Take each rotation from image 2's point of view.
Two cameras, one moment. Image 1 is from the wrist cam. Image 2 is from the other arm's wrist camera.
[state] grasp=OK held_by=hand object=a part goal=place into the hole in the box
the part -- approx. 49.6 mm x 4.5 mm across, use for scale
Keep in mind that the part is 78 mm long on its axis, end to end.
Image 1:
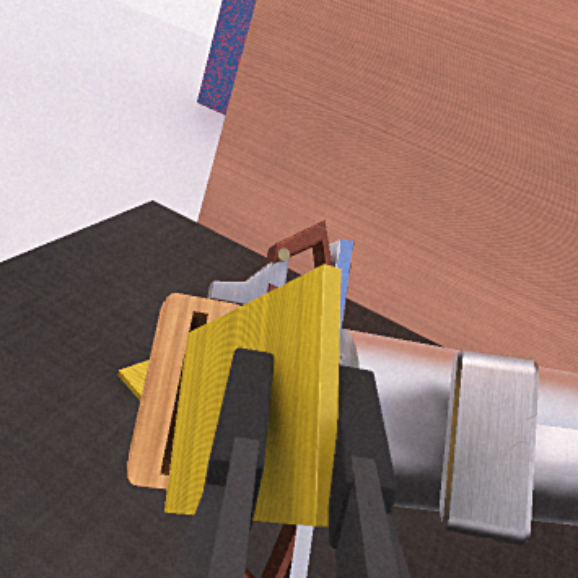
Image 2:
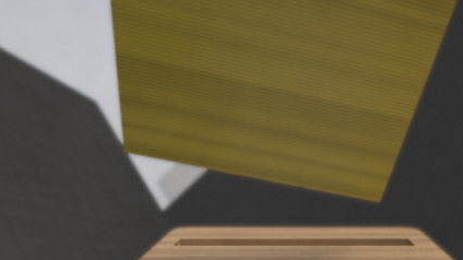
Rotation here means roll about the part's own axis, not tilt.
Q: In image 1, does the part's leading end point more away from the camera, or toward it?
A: away
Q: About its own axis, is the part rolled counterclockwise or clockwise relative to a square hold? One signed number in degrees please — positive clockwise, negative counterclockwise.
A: -6.4
